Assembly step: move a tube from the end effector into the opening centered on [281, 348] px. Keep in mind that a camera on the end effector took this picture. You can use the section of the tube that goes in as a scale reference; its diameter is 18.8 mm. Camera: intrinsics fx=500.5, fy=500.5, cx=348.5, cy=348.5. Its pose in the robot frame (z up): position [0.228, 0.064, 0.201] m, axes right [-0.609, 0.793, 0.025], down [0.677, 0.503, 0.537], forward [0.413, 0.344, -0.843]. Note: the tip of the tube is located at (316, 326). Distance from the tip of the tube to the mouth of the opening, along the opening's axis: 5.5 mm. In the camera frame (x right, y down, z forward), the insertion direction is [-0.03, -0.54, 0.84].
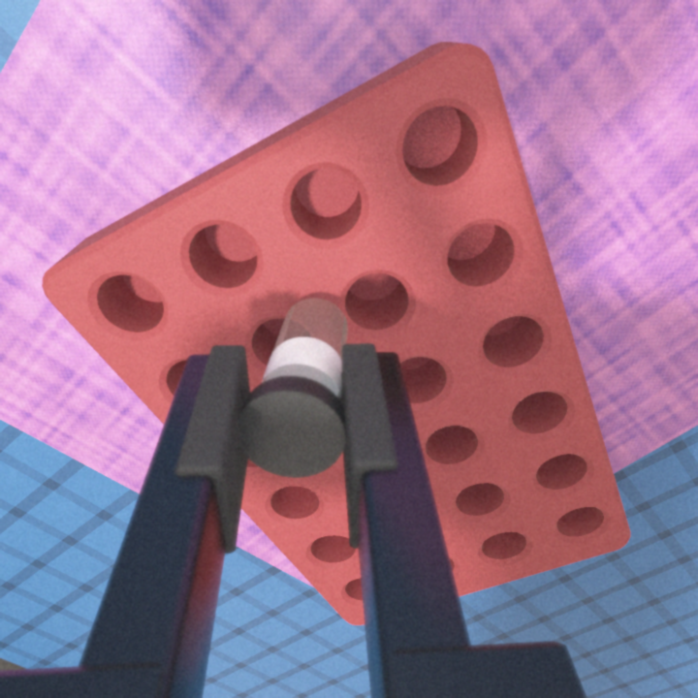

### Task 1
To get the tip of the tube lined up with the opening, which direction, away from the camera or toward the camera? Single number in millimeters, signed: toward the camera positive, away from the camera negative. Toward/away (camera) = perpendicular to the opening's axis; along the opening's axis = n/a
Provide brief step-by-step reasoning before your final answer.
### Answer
Tip at (316, 326), opening at (281, 348)
Gap along the axis ≈ 5.5 mm
Pushed straight in, it lands at (316, 317)
Its miss has a component of 34.8 px toward the camera
Scale that way ≈ 2.76 px/mm
Offset = 34.8 / 2.76 = 12.6 mm
Answer: -12.6
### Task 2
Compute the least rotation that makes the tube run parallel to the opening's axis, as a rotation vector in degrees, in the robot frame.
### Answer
[-5, 0, 0]
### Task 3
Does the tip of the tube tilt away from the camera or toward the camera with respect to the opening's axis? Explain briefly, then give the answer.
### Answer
Tip at (316, 326)
50 mm back along its center line: (291, 431)
If it were straight, that would be at (309, 443)
The difference has a component of 9.4 px toward the camera
At about 3.56 px/mm, that's 9.4 / 3.56 = 2.6 mm
Its back end leans asin(2.6 / 50) = 3° that way, so its tip points away from the camera
Answer: Away
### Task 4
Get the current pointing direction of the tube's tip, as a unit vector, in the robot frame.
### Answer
[0.01, 0.09, -1.00]
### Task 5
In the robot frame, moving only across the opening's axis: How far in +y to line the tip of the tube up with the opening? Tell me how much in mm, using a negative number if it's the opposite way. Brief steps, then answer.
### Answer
Move right ≈ -9.7 mm, along [-0.48, 0.88, 0.00]
Move away from the camera ≈ 12.6 mm, along [0.88, 0.48, 0.00]
y: -9.7 × 0.88 + 12.6 × 0.48 = -2.5 mm
Answer: -2.5
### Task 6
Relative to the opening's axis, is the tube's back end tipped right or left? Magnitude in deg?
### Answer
Left, 5 degrees
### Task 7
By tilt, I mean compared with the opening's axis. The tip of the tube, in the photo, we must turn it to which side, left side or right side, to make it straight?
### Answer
left
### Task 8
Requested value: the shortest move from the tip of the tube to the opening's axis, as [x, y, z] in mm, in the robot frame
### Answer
[15.7, -2.4, 0.0]
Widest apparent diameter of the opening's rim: 62 px
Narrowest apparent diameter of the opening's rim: 51 px
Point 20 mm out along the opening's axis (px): (275, 385)
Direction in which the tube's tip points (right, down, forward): [0.04, -0.48, 0.88]
